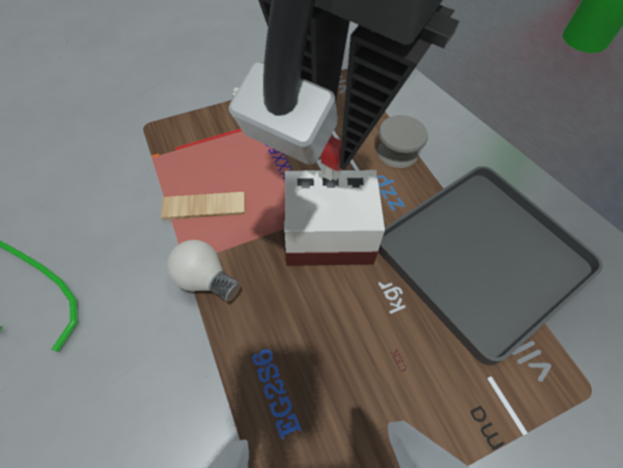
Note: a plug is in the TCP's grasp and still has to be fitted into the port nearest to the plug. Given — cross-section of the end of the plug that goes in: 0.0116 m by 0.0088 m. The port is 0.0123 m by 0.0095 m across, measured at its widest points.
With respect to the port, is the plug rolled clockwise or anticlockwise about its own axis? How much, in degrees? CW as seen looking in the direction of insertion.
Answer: 33 degrees clockwise
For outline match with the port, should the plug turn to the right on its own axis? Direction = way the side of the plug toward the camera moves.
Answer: yes
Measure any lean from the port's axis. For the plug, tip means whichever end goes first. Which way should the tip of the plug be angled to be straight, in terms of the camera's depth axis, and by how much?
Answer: Toward the camera, 6°
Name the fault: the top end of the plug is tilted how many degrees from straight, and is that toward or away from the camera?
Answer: 6 degrees toward the camera
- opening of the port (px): [330, 181]
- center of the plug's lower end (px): [331, 173]
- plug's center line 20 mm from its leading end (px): [333, 157]
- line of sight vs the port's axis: 39 degrees
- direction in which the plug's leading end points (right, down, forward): [-0.03, 0.42, 0.91]
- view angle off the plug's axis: 34 degrees
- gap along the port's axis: 10.1 mm
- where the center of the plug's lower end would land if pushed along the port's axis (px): [330, 182]
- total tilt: 6 degrees
